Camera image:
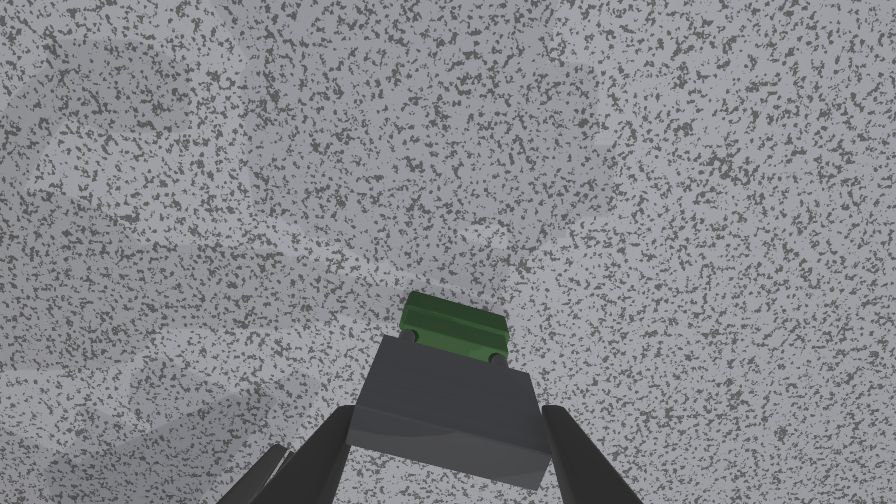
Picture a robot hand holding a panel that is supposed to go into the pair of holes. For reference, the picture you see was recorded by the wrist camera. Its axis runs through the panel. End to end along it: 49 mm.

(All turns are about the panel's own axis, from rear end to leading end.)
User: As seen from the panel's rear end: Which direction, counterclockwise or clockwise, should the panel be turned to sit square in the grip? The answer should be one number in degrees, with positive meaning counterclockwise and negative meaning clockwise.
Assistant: 16.8
